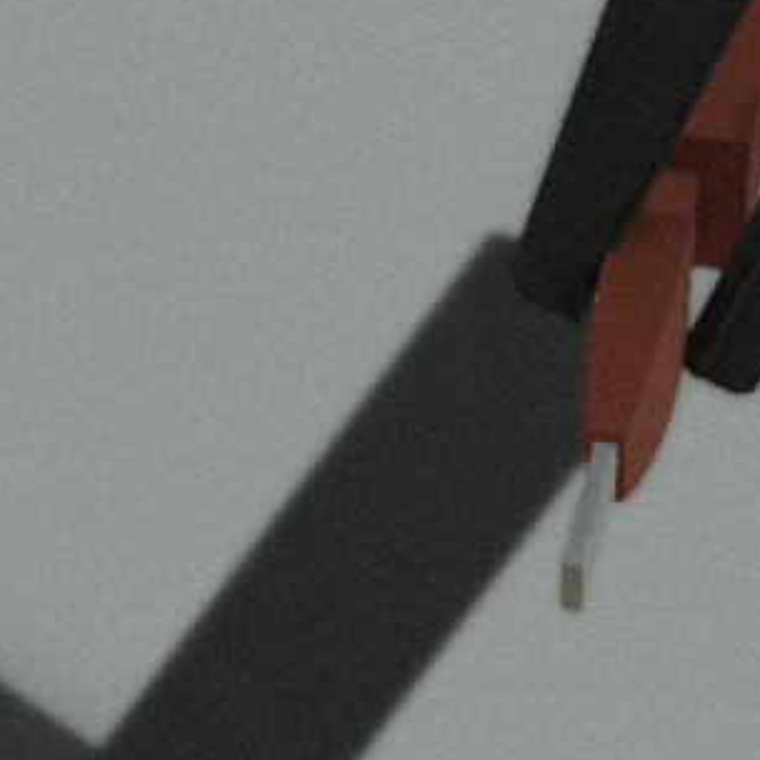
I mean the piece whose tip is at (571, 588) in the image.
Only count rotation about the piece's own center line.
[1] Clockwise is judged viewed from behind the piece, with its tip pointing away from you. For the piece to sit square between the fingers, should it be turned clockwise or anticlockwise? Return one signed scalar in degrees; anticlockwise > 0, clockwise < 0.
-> 32
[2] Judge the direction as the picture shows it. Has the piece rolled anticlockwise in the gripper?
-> Yes
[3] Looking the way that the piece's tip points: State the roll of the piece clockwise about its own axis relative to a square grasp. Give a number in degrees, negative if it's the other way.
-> 32
